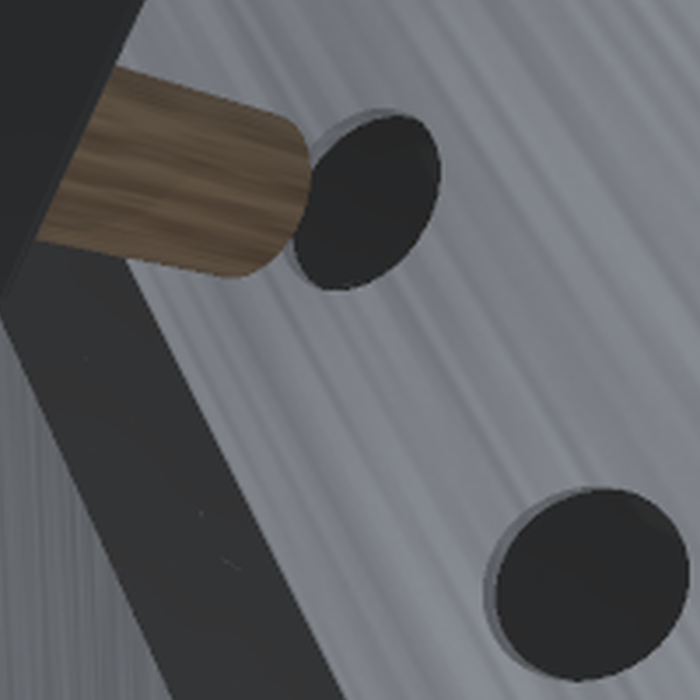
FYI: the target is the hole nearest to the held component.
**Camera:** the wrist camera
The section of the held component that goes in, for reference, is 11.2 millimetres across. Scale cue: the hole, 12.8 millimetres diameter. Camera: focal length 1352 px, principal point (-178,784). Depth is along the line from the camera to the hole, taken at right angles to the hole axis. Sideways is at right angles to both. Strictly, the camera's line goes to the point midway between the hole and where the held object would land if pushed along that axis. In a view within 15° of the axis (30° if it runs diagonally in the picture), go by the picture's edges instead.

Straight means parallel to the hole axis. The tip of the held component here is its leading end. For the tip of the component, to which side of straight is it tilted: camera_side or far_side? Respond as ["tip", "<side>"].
["tip", "camera_side"]
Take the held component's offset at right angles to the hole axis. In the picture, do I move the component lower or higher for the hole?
Move it higher in the picture.
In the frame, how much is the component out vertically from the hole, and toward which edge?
2.6 mm, toward the bottom edge
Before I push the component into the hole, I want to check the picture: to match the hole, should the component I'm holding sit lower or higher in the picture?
higher
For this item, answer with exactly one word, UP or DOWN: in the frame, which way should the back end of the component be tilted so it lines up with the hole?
UP
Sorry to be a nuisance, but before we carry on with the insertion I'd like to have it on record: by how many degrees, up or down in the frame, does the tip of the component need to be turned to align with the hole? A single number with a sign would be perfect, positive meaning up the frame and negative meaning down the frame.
-6°
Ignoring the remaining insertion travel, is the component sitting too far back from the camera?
Yes.
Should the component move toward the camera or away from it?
toward
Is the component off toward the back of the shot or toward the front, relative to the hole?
Toward the back
